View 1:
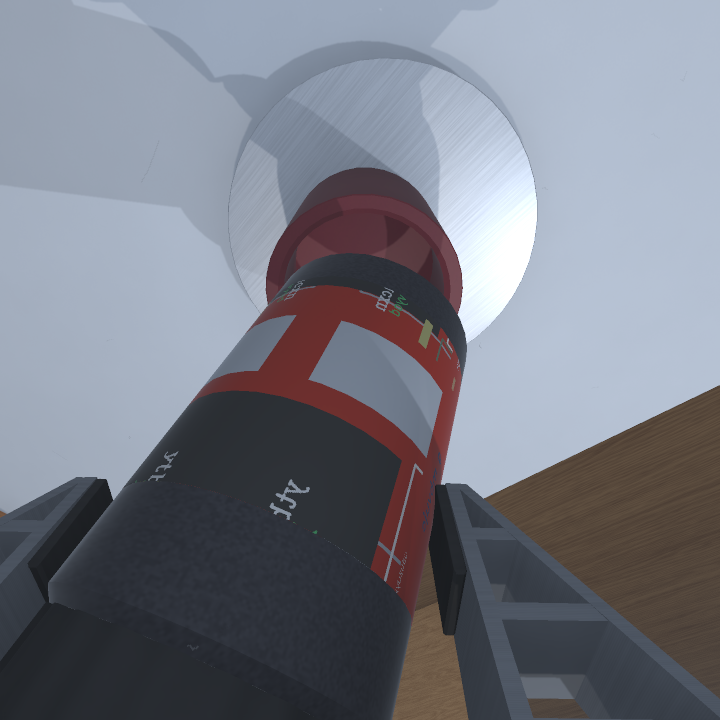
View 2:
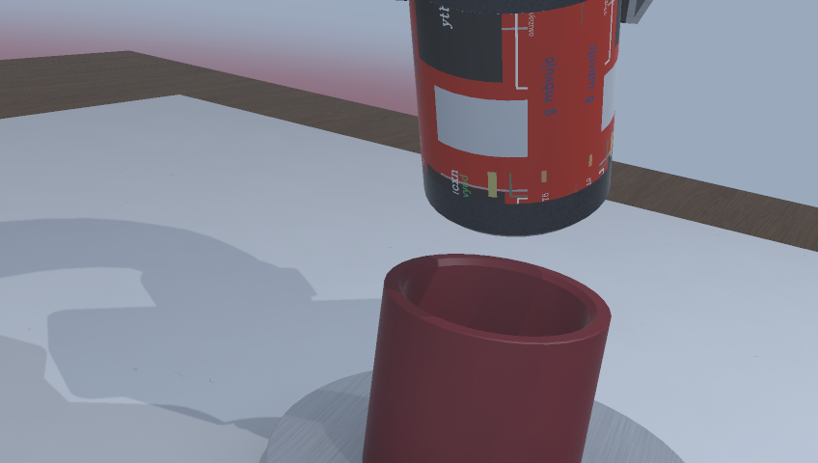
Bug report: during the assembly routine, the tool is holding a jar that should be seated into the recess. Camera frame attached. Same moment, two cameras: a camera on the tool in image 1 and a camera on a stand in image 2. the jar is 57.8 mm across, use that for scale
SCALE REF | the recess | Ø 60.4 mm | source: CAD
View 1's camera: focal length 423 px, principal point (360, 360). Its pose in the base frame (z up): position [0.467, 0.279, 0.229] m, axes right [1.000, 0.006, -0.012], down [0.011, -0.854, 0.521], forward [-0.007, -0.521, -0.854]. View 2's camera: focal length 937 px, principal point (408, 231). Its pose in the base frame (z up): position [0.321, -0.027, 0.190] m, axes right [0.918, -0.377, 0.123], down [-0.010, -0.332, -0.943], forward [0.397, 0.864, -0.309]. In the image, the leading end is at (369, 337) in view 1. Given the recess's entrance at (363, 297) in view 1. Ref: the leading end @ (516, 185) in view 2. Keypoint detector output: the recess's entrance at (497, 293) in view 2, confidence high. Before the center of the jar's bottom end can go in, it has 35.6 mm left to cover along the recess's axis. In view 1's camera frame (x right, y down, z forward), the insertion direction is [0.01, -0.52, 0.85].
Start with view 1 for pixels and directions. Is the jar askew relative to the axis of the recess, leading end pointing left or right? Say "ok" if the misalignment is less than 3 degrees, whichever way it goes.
right

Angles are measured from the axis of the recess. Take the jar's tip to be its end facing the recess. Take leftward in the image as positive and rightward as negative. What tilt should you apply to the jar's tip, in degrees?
17°

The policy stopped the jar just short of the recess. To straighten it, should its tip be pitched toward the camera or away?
Its tip should be pitched away from the camera.

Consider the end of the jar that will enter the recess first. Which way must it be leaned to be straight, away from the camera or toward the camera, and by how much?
Away from the camera, 13°

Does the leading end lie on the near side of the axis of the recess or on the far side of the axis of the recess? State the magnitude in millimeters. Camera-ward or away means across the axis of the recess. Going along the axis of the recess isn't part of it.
near side, 2 mm

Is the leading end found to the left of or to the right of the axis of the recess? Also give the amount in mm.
right, 2 mm

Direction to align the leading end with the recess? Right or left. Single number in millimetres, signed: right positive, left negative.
-2

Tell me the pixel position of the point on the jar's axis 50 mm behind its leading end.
(302, 480)

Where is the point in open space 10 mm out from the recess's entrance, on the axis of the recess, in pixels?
(363, 308)

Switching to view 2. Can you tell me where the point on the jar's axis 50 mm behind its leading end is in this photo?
(514, 38)

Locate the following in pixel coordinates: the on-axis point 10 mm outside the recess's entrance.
(502, 264)

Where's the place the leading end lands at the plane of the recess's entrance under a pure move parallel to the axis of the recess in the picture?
(498, 290)

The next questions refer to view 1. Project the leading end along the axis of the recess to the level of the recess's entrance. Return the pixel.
(368, 291)
